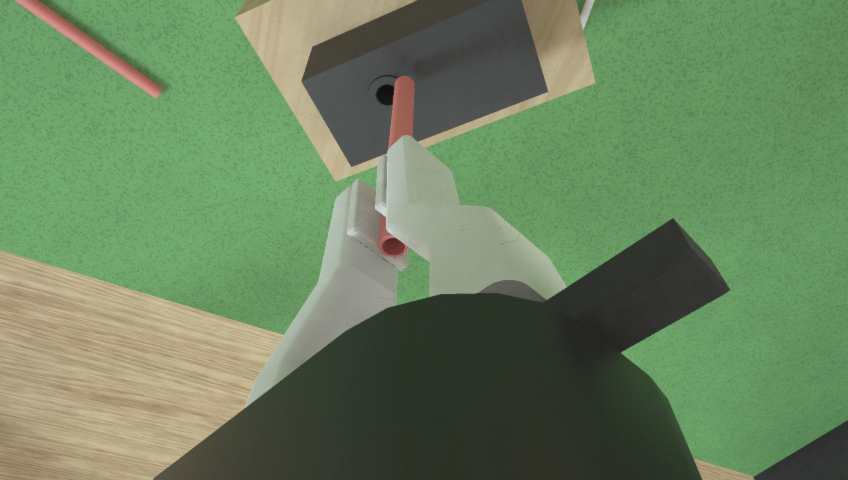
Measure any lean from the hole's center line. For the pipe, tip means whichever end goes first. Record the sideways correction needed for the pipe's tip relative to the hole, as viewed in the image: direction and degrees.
Left, 2°
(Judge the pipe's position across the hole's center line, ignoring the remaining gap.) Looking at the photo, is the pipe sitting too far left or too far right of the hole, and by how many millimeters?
Too far right, 5.3 mm
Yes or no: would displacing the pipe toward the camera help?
No
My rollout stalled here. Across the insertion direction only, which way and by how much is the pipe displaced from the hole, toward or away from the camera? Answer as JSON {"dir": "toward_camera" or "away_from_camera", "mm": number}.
{"dir": "toward_camera", "mm": 6.4}
